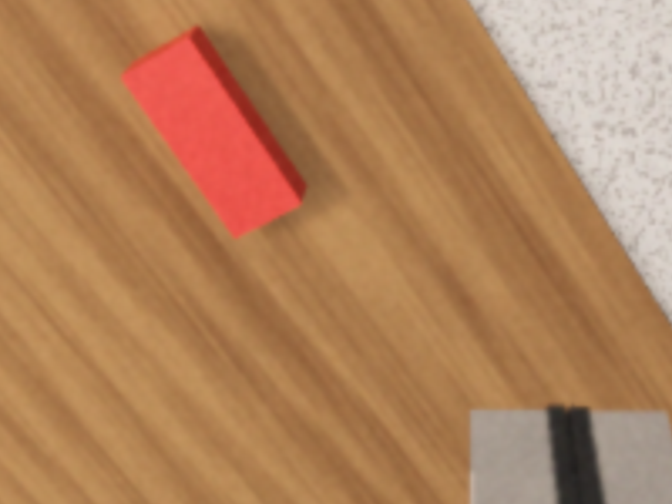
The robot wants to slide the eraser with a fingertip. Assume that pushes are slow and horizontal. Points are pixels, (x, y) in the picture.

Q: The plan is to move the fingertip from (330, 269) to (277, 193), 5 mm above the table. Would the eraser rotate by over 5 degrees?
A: No
